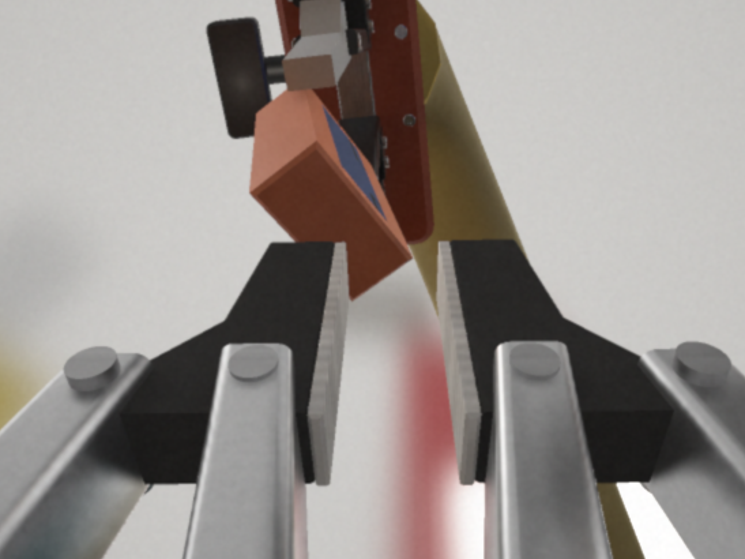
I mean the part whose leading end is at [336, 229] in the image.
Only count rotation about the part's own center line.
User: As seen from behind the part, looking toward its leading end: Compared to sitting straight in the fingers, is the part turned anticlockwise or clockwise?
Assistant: Clockwise
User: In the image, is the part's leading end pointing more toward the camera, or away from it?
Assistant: Toward
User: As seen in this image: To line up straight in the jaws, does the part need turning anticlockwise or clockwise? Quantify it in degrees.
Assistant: Clockwise, 29 degrees
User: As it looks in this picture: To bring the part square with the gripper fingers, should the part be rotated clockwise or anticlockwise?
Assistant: Clockwise
